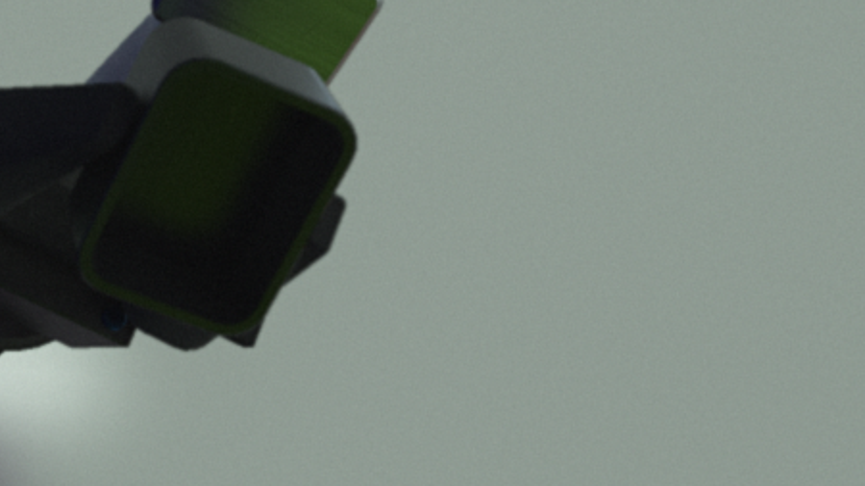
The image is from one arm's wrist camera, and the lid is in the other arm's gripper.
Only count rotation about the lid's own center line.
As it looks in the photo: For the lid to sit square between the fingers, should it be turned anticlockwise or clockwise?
Clockwise
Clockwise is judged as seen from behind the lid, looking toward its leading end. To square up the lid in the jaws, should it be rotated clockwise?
No
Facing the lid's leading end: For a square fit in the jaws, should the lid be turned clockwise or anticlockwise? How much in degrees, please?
Clockwise, 5°
